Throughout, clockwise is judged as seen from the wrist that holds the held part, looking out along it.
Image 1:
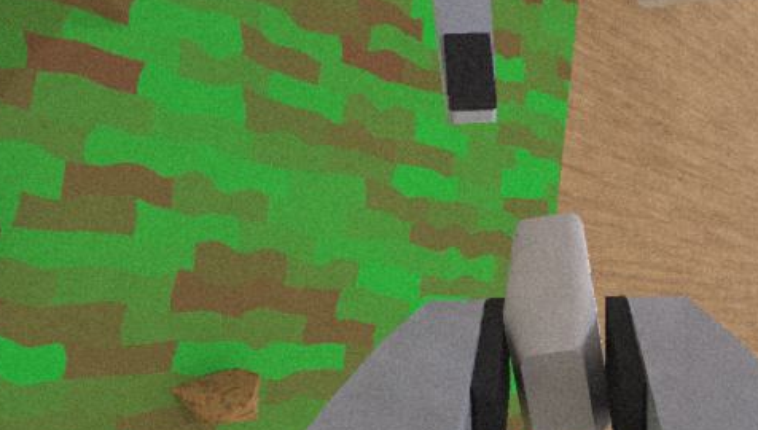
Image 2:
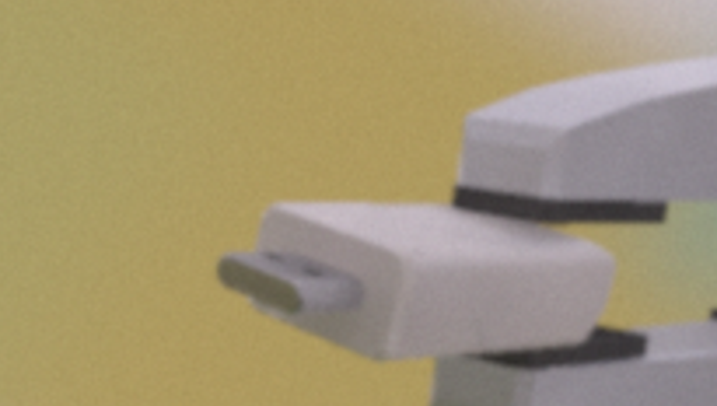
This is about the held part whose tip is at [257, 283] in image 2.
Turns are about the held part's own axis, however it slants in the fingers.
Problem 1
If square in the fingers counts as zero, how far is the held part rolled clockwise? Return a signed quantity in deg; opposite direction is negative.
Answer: -8
